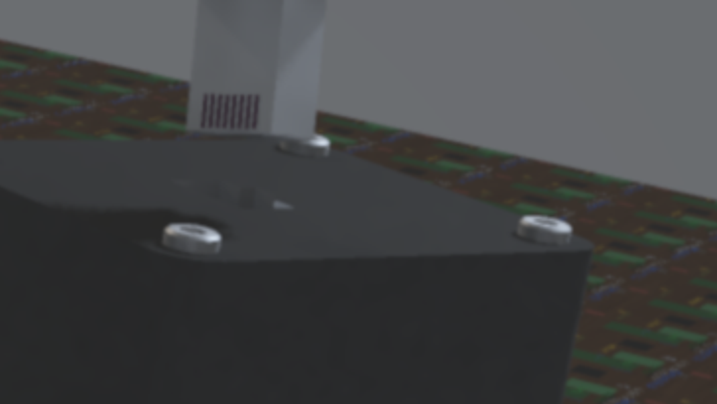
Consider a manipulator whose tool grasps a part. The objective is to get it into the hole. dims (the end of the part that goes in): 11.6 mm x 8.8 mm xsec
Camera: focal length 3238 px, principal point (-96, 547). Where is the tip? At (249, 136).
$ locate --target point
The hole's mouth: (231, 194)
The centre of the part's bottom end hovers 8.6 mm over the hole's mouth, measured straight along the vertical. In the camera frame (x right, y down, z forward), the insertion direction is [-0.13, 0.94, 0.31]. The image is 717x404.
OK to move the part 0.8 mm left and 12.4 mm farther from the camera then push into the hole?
No. Swing the part's top 4 deg right and 14 deg closer to the camera, pivoting on its tip. Twist it 7 deg clockwise, as seen from its top. Then make that move, and guide it straight in.

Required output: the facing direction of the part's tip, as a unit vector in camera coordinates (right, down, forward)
[-0.09, 0.99, 0.07]

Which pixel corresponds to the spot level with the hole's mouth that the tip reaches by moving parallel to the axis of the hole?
(235, 218)

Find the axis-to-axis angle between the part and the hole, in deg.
15 deg
